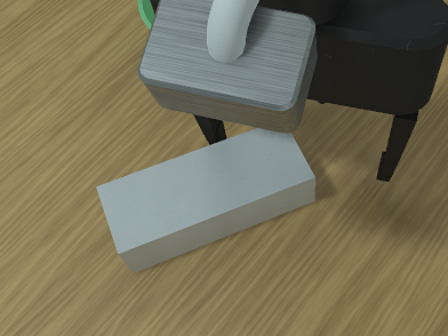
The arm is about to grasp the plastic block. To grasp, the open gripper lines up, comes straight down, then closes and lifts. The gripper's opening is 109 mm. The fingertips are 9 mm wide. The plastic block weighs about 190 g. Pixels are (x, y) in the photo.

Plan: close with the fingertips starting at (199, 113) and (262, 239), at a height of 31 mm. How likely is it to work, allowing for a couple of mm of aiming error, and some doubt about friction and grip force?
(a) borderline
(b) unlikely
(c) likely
a
